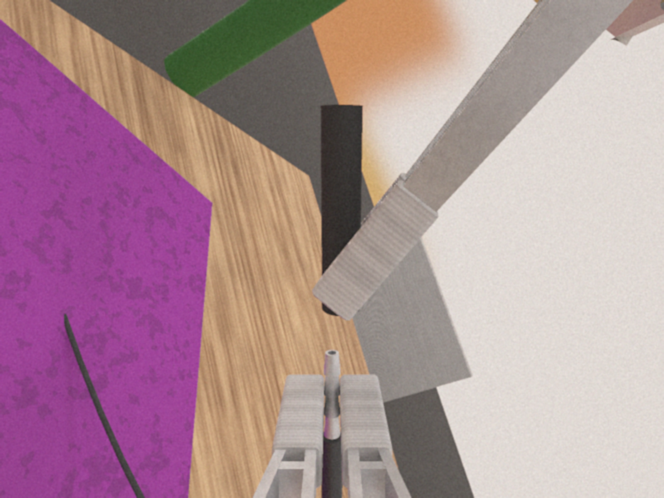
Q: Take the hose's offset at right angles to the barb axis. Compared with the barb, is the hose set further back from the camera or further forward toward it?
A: Further back

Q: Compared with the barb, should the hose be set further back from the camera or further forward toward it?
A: Further forward

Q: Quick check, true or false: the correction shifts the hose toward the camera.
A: True

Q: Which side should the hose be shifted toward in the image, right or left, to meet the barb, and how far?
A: Left, 2 mm
